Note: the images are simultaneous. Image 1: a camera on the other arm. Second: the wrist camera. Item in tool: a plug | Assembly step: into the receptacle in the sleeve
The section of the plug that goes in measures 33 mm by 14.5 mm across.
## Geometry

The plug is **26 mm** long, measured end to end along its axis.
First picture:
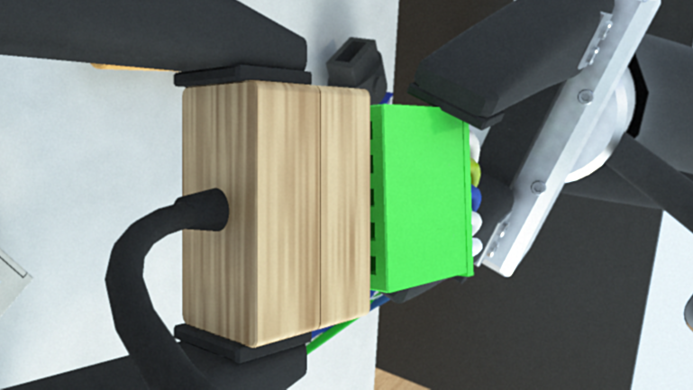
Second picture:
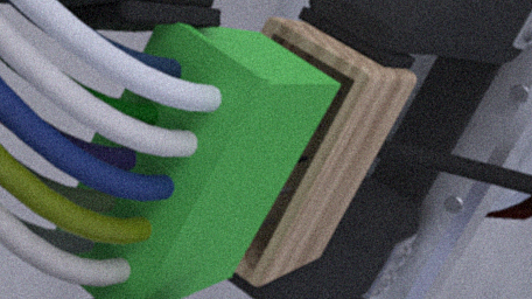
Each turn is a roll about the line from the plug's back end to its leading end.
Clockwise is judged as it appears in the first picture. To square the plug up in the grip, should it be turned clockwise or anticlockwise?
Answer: Clockwise
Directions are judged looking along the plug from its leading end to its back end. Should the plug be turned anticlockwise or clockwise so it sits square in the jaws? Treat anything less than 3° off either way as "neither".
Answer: Clockwise
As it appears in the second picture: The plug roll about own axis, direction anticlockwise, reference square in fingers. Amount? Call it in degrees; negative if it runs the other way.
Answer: -30.7
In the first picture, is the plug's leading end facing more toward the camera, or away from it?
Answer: Toward
